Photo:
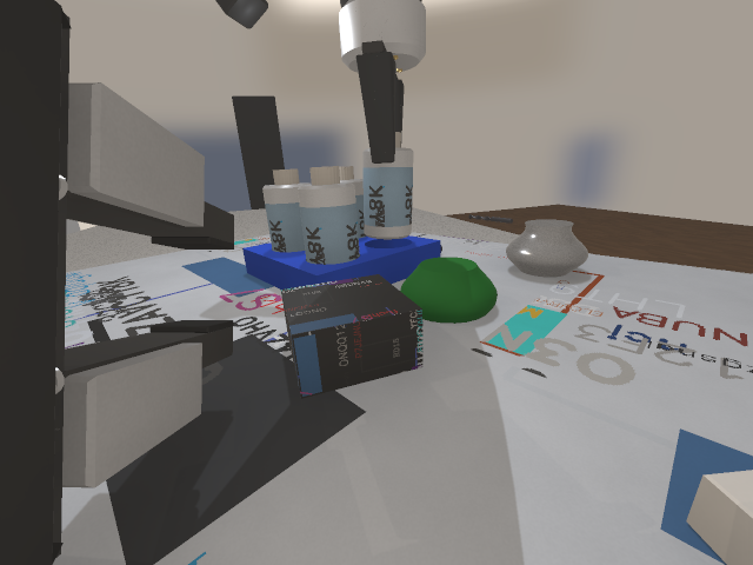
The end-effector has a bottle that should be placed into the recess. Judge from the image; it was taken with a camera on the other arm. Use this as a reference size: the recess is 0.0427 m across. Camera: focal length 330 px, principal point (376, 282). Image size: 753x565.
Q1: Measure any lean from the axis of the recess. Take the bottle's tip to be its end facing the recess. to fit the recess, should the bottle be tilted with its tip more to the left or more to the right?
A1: right

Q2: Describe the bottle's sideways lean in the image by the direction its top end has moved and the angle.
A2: Right, 2.5°

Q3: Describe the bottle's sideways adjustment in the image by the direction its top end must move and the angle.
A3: Left, 2.5°
